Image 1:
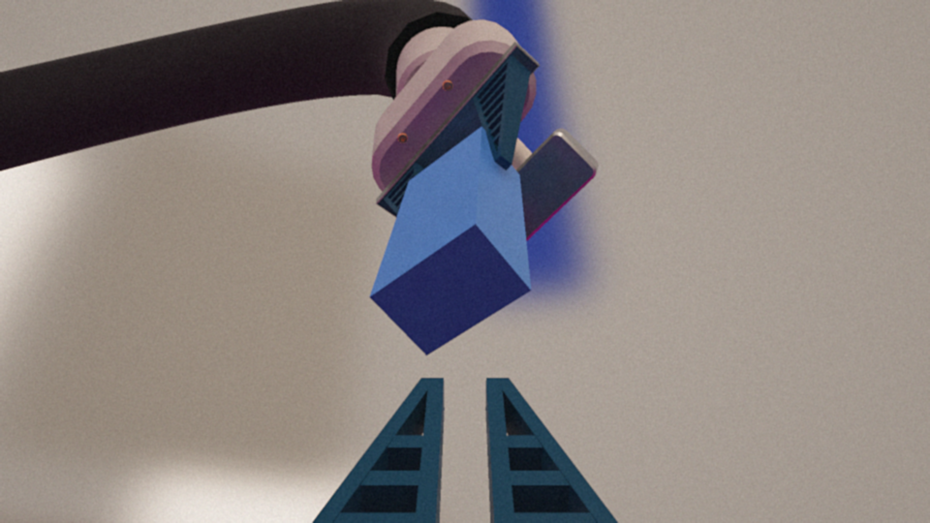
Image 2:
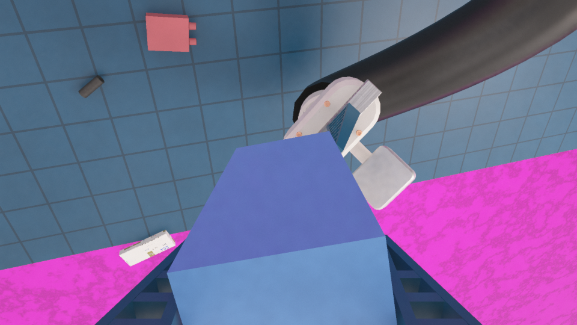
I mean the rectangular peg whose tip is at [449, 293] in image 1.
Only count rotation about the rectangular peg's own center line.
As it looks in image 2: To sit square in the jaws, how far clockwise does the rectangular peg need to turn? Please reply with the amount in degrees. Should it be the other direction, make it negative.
11
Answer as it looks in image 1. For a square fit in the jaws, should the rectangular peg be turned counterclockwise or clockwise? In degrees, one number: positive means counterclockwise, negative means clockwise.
11
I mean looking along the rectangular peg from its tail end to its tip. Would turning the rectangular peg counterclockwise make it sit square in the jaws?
No
